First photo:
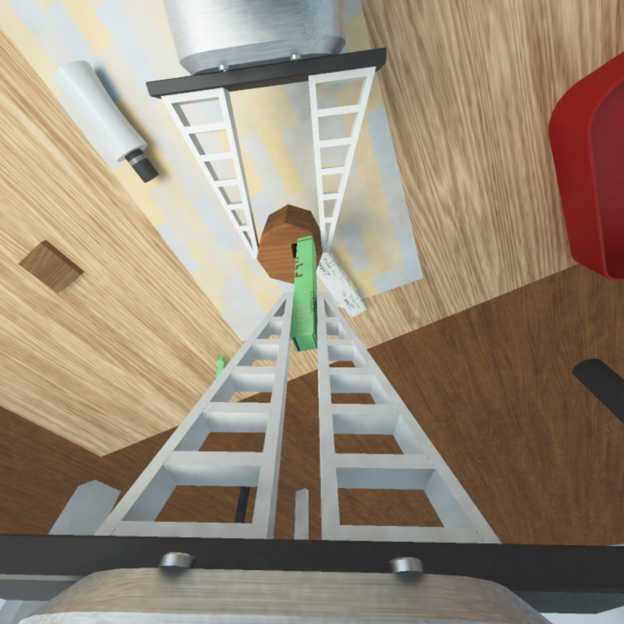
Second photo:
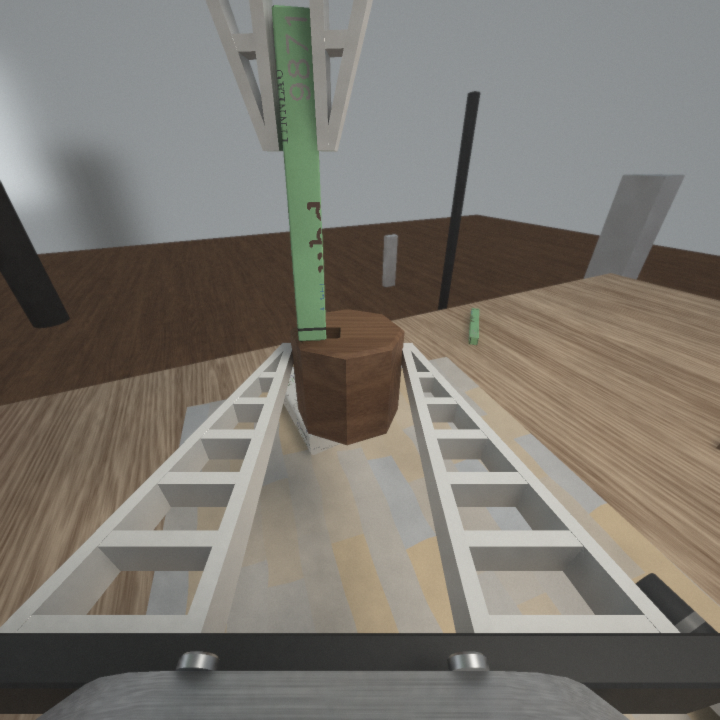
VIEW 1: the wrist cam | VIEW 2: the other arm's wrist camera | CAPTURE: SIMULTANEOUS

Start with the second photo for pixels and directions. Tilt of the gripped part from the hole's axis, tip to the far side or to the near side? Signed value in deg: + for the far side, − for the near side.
-3
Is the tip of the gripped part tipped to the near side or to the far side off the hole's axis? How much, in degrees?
3 deg to the near side
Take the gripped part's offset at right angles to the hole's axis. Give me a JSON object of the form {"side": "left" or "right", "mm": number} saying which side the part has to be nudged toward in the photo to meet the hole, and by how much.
{"side": "right", "mm": 6}
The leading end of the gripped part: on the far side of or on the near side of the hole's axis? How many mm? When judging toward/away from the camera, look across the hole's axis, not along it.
4 mm to the near side
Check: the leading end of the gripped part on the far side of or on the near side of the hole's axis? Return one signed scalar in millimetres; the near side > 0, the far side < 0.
4
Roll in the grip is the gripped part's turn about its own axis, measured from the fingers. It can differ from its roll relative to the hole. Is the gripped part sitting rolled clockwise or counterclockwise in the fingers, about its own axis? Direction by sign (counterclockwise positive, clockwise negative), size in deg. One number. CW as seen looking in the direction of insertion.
14
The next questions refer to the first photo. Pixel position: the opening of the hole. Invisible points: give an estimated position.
[299, 250]
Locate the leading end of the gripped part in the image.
[306, 243]
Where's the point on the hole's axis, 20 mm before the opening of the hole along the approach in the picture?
[298, 265]
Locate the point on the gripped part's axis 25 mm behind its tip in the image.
[306, 263]
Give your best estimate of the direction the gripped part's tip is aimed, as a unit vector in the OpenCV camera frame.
[0.01, -0.65, 0.76]
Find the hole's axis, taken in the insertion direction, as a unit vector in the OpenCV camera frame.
[0.01, -0.61, 0.79]
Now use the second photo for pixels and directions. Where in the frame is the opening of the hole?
[327, 332]
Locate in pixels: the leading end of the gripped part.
[312, 336]
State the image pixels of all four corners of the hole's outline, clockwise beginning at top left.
[315, 326], [340, 326], [339, 337], [312, 337]
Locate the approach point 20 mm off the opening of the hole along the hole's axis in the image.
[324, 280]
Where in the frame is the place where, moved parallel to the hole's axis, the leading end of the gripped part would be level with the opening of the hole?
[312, 337]
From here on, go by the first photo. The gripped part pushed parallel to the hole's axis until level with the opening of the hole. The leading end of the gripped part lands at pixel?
[306, 243]
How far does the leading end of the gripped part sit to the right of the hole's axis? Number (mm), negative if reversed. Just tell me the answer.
4
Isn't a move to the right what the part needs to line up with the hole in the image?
No
